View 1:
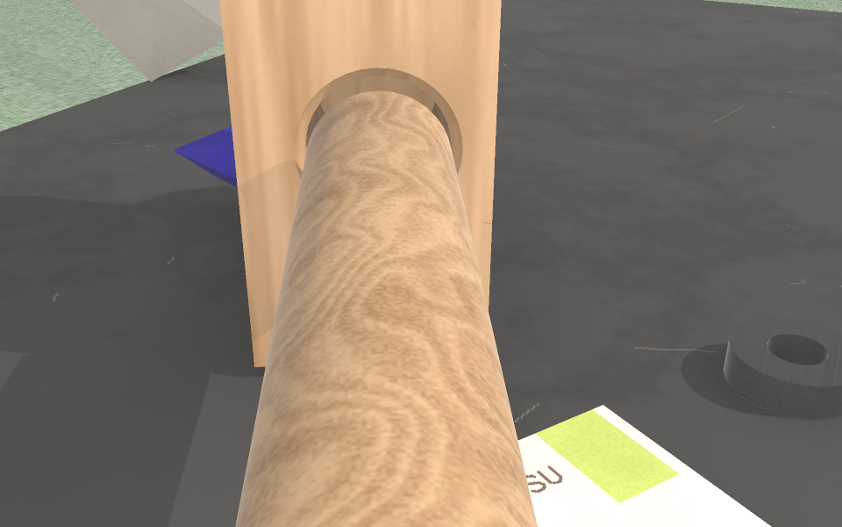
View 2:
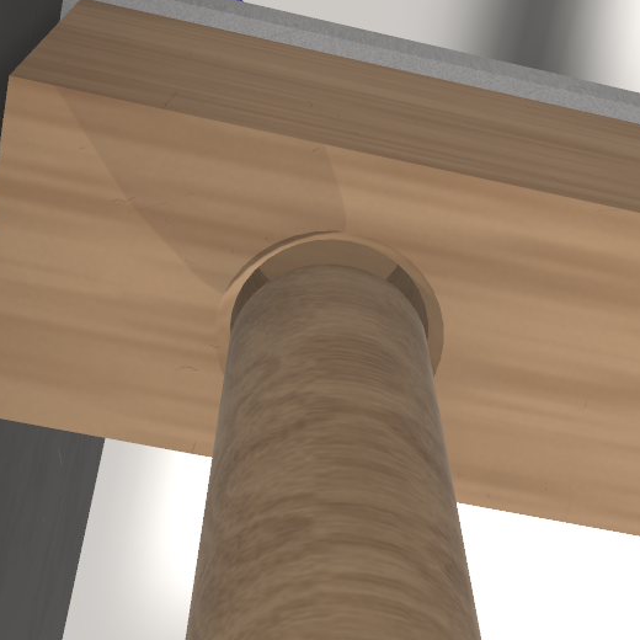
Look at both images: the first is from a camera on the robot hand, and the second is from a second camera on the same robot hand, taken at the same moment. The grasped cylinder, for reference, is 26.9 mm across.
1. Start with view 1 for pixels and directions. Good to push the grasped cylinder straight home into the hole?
Yes. It's lined up and straight, so push it straight in.
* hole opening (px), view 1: [378, 151]
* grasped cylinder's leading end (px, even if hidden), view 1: [379, 158]
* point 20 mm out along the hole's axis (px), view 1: [379, 191]
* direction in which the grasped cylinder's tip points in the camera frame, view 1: [-0.04, -0.45, 0.89]
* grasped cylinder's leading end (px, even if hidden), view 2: [328, 349]
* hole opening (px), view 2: [329, 338]
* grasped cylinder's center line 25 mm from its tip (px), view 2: [329, 441]
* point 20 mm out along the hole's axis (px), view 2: [331, 407]
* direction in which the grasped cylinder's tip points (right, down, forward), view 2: [-0.04, -0.38, 0.92]
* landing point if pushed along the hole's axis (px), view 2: [328, 338]
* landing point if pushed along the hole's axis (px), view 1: [379, 152]
